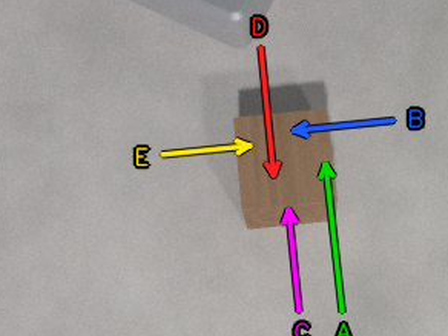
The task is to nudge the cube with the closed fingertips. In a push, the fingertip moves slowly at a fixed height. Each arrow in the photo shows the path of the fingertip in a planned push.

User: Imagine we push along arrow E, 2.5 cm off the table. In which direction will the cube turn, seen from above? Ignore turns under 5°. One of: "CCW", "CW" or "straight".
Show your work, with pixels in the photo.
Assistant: The push goes from (162, 154) to (249, 145).
In the photo, it goes mostly right.
The center of mass is at (285, 170).
The push's line passes above the center of mass.
Pushing right, above the center of mass, turns it clockwise.
Answer: CW
